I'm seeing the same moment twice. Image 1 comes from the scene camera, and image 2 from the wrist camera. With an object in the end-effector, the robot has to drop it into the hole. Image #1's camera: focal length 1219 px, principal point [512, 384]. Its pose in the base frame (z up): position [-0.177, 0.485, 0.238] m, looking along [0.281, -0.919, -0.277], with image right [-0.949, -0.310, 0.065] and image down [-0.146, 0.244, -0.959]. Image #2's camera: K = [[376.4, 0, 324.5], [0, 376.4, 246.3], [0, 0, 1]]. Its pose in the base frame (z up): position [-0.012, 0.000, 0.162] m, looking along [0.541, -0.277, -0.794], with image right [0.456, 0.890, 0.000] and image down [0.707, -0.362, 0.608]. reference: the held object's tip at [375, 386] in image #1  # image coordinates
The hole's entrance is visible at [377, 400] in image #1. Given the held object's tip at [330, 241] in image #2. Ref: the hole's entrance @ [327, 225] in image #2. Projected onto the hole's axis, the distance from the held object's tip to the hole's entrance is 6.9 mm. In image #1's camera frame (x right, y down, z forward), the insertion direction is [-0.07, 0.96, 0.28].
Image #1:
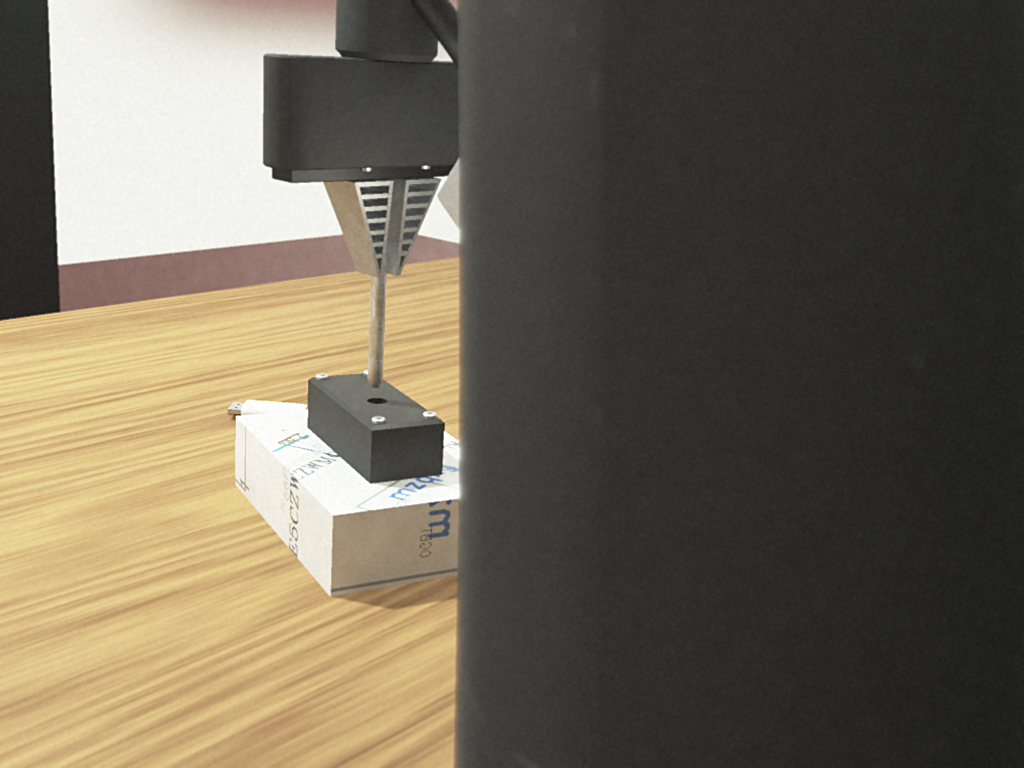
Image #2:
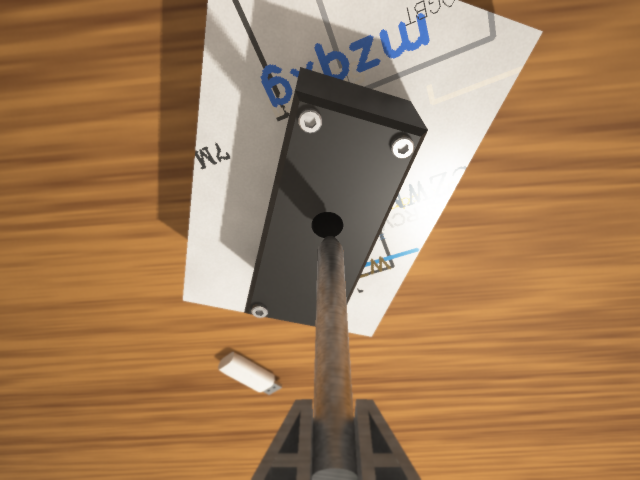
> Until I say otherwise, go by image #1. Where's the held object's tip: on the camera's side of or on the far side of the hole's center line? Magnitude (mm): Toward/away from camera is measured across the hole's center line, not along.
0 mm

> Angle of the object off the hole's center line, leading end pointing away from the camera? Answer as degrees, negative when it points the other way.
0
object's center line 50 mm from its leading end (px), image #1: [378, 283]
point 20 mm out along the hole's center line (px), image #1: [378, 360]
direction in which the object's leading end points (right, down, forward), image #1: [-0.07, 0.96, 0.28]
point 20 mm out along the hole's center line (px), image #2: [327, 267]
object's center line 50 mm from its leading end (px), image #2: [333, 397]
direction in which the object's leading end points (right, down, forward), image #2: [0.00, -0.61, 0.79]
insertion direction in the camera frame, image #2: [0.00, -0.61, 0.79]
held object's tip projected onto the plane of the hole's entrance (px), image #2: [329, 228]
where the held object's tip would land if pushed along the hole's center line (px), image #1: [374, 400]

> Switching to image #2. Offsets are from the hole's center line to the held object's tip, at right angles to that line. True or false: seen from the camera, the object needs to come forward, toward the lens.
True

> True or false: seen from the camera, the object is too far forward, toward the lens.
False
